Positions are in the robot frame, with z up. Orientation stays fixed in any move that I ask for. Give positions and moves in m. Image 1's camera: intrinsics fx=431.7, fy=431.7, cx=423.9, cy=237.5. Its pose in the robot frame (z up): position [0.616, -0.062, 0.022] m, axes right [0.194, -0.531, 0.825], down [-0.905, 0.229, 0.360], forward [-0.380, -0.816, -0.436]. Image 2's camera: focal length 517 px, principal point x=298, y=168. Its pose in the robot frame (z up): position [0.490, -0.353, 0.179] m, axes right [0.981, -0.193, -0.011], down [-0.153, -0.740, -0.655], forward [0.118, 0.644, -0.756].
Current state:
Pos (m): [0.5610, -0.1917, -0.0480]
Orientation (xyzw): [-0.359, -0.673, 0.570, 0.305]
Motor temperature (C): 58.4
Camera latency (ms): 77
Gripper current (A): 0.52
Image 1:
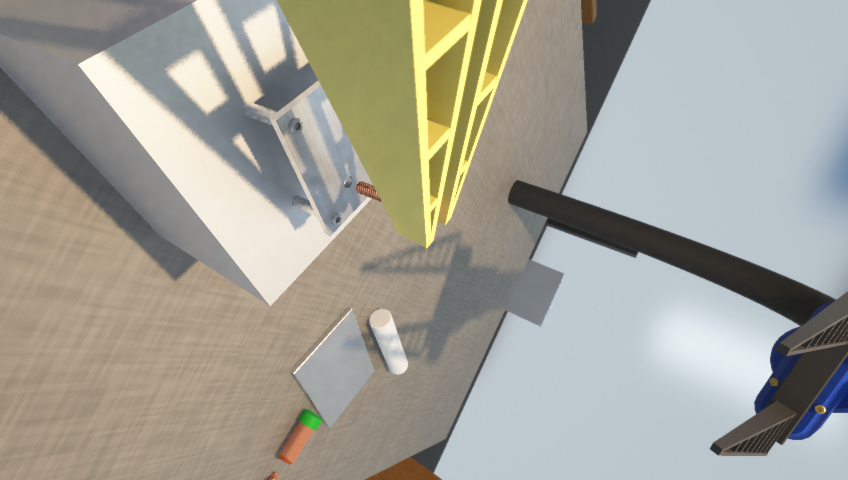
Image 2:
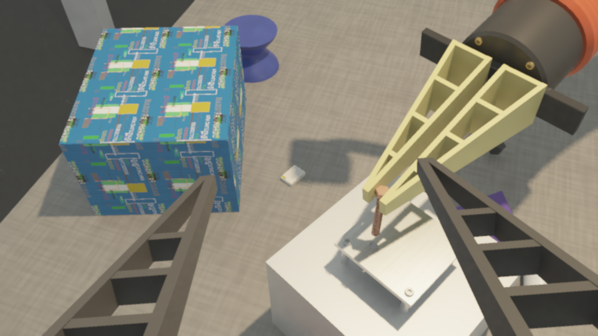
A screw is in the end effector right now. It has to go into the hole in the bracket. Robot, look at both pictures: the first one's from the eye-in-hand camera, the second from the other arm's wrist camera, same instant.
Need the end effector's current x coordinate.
0.5610 m

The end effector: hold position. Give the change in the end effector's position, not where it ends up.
[0.0000, 0.0000, 0.0000]
